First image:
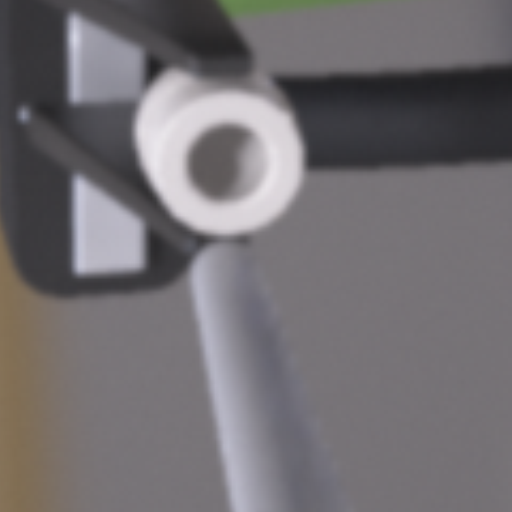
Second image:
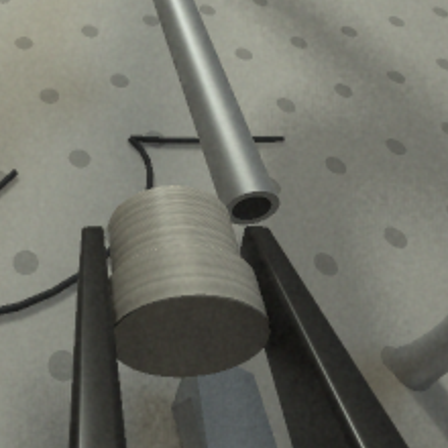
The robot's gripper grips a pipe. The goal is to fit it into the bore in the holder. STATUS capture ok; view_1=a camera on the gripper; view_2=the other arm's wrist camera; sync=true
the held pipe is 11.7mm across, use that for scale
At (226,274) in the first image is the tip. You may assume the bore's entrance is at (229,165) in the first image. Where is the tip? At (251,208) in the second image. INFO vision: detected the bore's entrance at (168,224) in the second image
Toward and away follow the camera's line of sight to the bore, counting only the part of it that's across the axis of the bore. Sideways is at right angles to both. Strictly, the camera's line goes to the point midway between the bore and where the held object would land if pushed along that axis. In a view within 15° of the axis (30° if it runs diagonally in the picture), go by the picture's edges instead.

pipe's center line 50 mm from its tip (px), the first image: (259,394)
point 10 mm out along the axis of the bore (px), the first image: (238,183)
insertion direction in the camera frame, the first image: [0.01, -0.29, 0.96]
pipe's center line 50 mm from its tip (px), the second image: (193,55)
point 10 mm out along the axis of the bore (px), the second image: (161,186)
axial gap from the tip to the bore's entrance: 3.6 mm
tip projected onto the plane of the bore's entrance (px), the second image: (256,222)
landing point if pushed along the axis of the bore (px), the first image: (223,266)
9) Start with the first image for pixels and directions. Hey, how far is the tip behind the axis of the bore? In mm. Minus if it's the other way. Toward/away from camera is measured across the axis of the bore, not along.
16.3
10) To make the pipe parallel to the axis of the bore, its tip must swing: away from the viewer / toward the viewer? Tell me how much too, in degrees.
toward, 4.7°
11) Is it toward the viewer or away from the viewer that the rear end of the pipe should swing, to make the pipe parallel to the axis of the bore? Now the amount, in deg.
away, 4.7°
